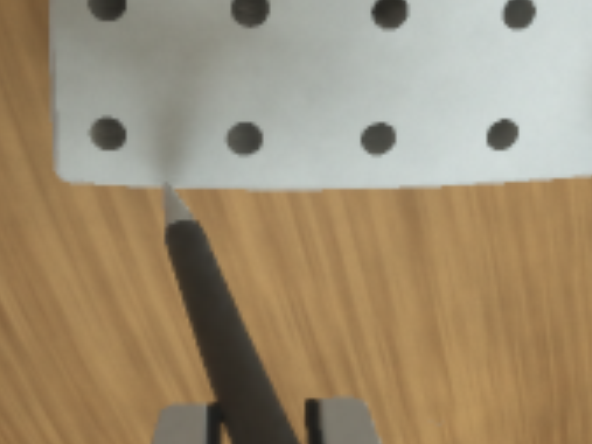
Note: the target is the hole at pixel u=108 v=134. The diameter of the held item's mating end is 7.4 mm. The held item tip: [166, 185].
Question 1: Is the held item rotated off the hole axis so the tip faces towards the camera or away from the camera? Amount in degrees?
7° away
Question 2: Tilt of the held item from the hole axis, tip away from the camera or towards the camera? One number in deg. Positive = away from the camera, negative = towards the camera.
7
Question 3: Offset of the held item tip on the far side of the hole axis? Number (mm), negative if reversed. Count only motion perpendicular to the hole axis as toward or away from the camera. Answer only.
9
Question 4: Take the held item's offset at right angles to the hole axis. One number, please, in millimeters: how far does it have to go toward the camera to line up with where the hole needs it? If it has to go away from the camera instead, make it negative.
+9 mm
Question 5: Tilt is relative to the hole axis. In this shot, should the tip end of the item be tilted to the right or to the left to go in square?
It should be tilted to the right.
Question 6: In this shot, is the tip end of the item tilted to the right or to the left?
It's tilted to the left.
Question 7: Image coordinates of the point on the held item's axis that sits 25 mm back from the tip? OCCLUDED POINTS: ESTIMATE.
[184, 235]
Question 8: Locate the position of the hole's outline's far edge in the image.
[105, 150]
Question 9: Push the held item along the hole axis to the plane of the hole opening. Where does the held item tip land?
[166, 184]
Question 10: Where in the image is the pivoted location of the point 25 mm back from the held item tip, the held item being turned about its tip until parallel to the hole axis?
[161, 246]
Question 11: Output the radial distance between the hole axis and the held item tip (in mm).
17
